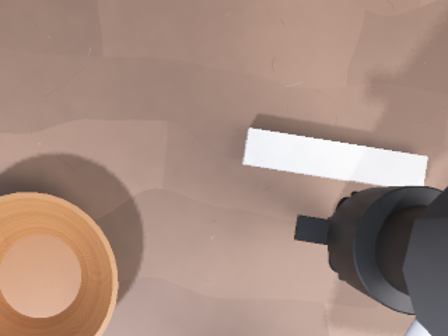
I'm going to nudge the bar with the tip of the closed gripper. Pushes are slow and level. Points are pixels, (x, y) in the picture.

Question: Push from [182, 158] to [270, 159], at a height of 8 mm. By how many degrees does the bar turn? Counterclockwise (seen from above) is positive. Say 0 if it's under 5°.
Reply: 0
